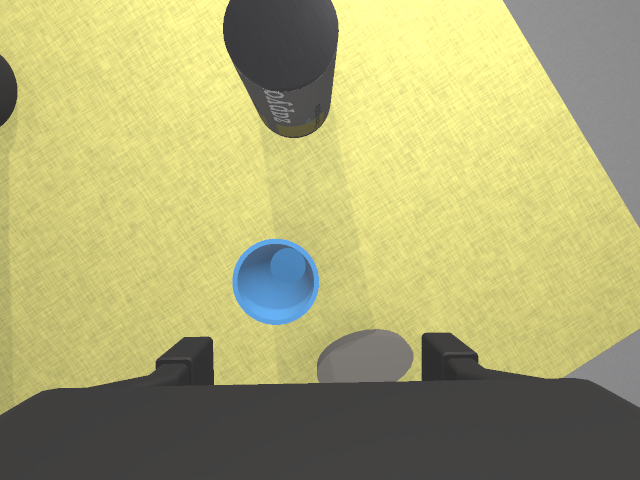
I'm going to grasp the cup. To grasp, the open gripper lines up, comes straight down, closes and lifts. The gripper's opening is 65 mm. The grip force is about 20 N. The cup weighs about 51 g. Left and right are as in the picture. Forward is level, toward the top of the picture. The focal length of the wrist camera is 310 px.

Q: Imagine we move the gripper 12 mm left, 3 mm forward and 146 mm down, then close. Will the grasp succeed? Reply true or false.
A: false

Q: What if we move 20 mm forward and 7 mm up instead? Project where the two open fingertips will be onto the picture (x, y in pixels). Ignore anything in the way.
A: (205, 322) and (430, 318)

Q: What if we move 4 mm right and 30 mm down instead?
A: (248, 342) and (406, 339)

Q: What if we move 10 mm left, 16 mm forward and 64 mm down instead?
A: (234, 287) and (360, 285)

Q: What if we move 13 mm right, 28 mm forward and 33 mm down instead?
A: (269, 274) and (425, 271)

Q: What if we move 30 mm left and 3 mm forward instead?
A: (116, 367) and (324, 363)

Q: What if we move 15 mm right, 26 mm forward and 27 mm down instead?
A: (272, 279) and (434, 277)
